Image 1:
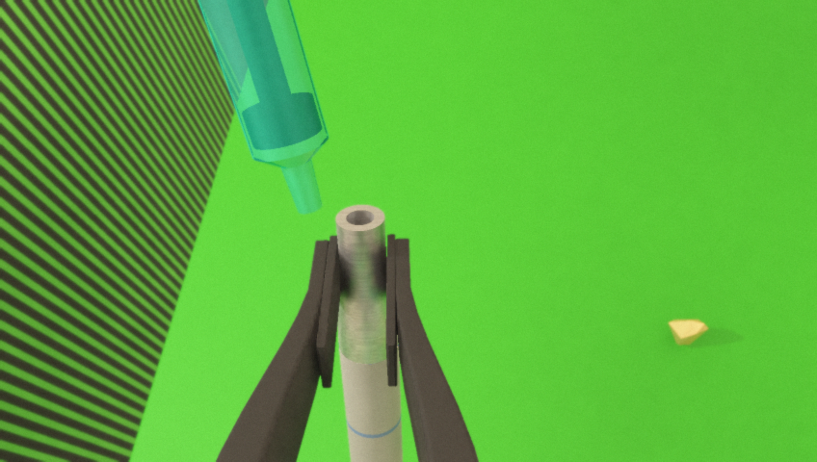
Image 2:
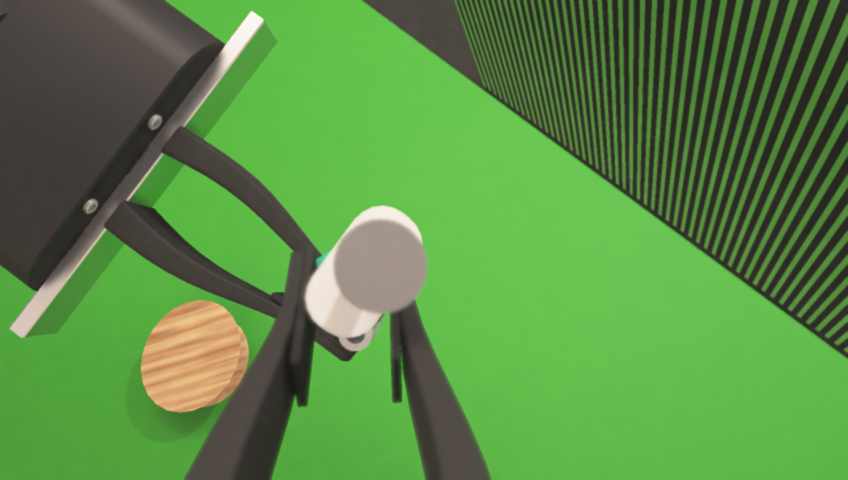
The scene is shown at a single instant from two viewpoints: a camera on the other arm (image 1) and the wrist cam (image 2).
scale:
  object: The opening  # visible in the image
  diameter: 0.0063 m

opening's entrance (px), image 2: (355, 334)
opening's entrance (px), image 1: (360, 217)
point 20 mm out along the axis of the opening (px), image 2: (350, 342)

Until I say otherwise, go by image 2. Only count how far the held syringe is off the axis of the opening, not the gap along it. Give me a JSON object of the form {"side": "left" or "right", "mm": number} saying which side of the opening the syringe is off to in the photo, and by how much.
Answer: {"side": "left", "mm": 9.8}

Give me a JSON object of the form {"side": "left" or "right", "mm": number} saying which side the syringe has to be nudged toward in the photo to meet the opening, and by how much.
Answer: {"side": "right", "mm": 9.8}
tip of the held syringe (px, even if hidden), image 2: (320, 284)
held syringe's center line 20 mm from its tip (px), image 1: (277, 104)
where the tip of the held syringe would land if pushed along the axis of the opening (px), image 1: (317, 266)
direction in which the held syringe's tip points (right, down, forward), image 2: [-0.28, 0.10, 0.95]
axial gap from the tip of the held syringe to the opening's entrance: 1.34 cm
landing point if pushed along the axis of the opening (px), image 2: (324, 282)

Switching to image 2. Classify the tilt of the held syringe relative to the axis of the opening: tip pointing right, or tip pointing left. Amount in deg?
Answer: 14° left
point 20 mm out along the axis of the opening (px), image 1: (354, 134)

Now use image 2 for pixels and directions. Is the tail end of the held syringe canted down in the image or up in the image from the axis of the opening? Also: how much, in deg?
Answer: 4° up

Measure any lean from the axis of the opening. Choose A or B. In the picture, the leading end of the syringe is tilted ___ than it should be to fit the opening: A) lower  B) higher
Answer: A

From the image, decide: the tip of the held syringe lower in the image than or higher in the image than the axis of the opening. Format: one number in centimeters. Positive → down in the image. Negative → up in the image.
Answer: -1.66

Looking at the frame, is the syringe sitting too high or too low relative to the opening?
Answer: Too high
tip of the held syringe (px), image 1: (310, 208)

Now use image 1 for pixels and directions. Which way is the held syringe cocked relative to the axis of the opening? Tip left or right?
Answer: right

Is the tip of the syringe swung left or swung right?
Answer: It's swung right.

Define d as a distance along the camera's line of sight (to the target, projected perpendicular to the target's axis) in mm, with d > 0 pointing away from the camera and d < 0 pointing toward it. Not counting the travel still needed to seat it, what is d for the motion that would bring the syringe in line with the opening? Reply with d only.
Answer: 16.6

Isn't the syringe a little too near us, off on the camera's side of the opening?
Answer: Yes
